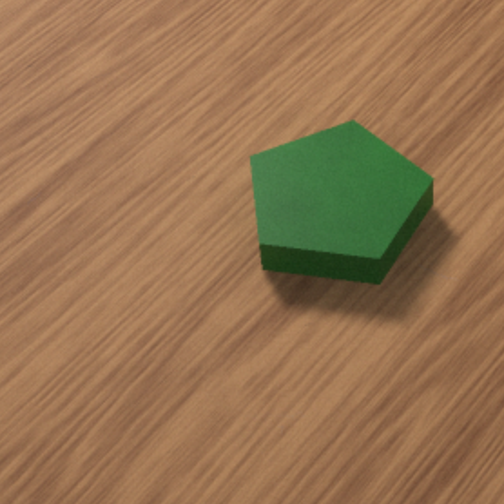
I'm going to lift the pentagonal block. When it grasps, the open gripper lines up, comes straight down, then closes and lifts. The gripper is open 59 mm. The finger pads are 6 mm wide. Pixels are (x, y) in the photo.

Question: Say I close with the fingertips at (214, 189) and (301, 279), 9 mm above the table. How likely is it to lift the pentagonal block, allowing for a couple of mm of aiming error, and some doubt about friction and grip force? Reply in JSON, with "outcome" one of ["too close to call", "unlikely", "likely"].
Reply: {"outcome": "unlikely"}
